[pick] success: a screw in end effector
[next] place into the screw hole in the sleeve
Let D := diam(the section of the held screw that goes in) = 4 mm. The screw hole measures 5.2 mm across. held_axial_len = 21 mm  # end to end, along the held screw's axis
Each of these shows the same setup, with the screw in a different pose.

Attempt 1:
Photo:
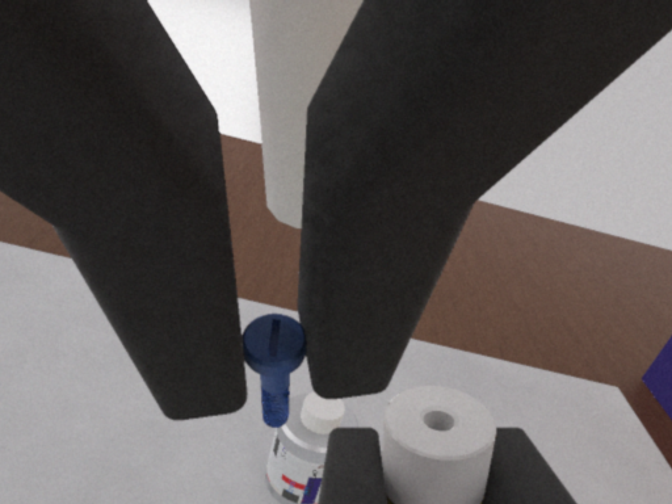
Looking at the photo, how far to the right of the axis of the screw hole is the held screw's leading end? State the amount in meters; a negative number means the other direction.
-0.026
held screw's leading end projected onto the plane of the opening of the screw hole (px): (277, 443)
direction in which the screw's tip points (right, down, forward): [-0.10, 0.60, 0.79]

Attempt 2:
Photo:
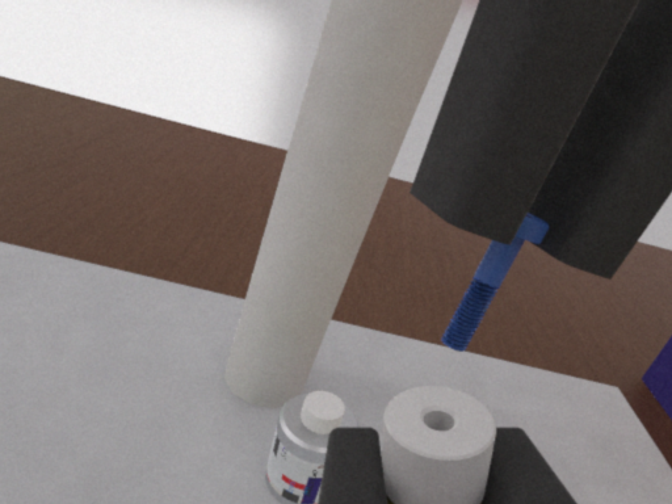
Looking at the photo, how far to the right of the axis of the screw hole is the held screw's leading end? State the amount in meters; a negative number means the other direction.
0.001
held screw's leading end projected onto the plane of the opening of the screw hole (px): (443, 423)
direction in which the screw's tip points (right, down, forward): [-0.35, 0.85, 0.38]

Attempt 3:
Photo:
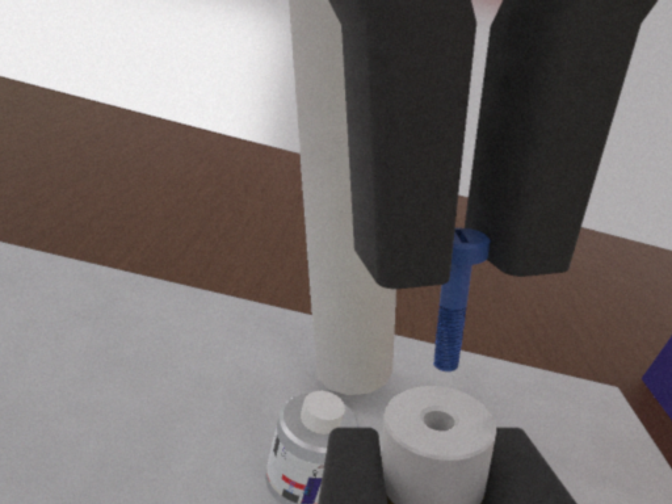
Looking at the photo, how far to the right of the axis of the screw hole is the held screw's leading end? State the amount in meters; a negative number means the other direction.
0.000
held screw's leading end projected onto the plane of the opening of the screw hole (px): (439, 417)
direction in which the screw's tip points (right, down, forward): [0.00, 0.88, 0.48]
